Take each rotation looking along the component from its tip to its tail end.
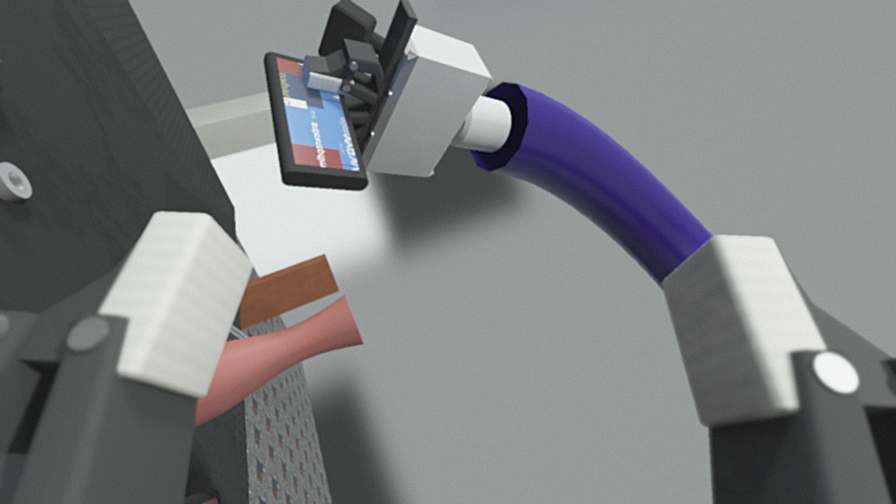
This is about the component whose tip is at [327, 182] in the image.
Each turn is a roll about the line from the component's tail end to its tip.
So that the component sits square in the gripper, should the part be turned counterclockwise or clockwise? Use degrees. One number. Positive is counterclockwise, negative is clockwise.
1
